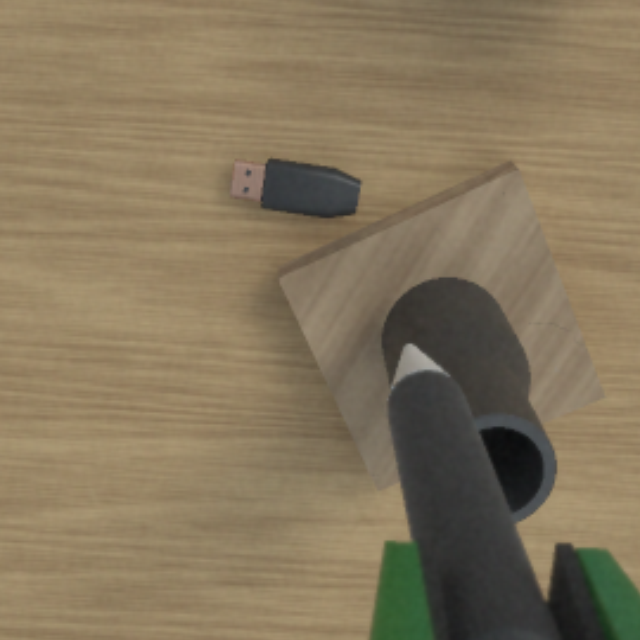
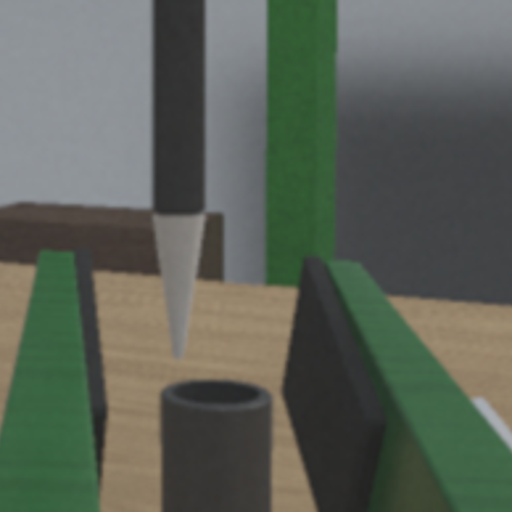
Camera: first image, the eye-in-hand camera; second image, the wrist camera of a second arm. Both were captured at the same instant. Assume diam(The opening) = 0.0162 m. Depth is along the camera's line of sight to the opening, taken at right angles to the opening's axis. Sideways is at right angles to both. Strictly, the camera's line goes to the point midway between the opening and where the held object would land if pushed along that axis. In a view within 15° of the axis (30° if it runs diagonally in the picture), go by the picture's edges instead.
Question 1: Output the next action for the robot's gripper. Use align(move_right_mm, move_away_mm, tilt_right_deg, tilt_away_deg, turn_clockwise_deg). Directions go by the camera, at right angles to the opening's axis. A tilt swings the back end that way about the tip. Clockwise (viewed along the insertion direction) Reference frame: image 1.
align(6.7, 24.8, 0, 3, 0)
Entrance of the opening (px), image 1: [494, 473]
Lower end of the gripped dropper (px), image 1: [409, 350]
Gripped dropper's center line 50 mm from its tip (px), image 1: [440, 456]
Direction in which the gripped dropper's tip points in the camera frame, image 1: [0.03, -0.37, 0.93]
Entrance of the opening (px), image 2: [215, 392]
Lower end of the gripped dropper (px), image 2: [178, 358]
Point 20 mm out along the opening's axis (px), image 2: [216, 285]
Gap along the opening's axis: 0.2 mm
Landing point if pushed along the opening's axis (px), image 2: [178, 359]
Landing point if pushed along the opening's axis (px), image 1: [409, 350]
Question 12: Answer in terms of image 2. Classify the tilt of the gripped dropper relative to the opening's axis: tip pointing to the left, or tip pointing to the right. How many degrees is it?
0°
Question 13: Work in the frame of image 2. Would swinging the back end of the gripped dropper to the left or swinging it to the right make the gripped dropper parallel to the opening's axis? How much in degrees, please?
0°
